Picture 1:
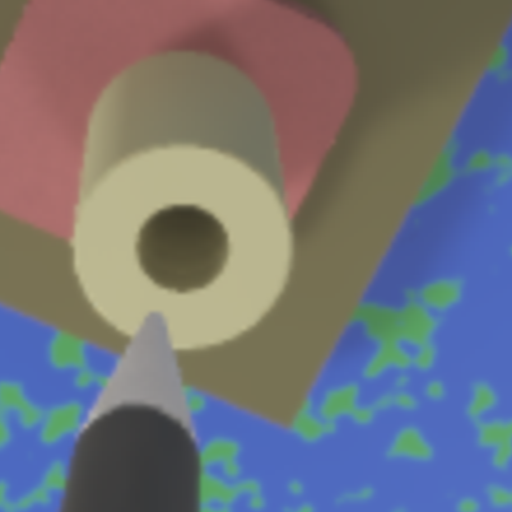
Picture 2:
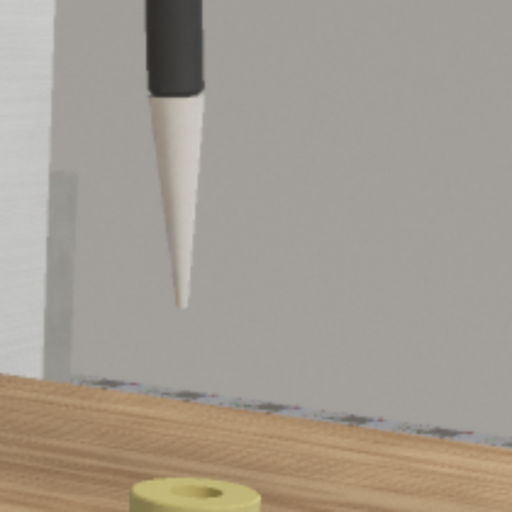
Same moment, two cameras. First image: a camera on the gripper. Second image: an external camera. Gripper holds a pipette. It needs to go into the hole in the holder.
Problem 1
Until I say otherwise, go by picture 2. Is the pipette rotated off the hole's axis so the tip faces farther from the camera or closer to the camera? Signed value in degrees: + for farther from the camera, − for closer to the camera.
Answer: 3

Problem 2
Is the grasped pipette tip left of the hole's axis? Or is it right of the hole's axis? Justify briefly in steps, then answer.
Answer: Tip at (181, 307), hole at (195, 491)
Gap along the axis ≈ 32.1 mm
Pushed straight in, it lands at (172, 495)
Its miss has a component of 22.7 px left
Scale that way ≈ 5.83 px/mm
Offset = 22.7 / 5.83 = 3.9 mm
So: left

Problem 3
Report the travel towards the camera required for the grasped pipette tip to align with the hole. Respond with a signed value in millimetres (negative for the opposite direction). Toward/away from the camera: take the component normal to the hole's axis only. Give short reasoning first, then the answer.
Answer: Picture 2: tip at (181, 307), hole at (195, 491)
Picture 1: tip at (154, 321), hole at (182, 248)
Let g be the gap along the axis, d the offset away from picture 2's camera, and s the offset to the right in picture 2
s ≈ -3.9 mm
In picture 2 it looks 30.5 mm out along the axis: 0.98 g + 0.22 d = 30.5
In picture 1 it looks -2.5 mm across the axis (right is positive): 0.95 d - 0.32 s = -2.5
Solving: g = 32.0 mm, d = -3.9 mm
So: -3.9

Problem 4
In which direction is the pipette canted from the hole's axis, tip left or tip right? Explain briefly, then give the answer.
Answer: Tip at (181, 307)
30 mm back along its center line: (176, 123)
If it were straight, that would be at (191, 122)
The difference has a component of 14.2 px left
At about 6.15 px/mm, that's 14.2 / 6.15 = 2.3 mm
Its tail end leans asin(2.3 / 30) = 4° that way, so its tip points right
So: right
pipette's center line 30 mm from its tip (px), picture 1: (139, 441)
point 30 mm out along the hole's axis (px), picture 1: (184, 363)
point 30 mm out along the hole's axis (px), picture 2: (204, 317)
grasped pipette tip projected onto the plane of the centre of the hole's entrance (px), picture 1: (157, 203)

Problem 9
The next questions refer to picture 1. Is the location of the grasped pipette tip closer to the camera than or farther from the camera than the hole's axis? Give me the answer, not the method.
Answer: closer

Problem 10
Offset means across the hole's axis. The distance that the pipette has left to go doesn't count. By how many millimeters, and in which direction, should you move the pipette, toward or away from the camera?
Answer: 4.9 mm away from the camera
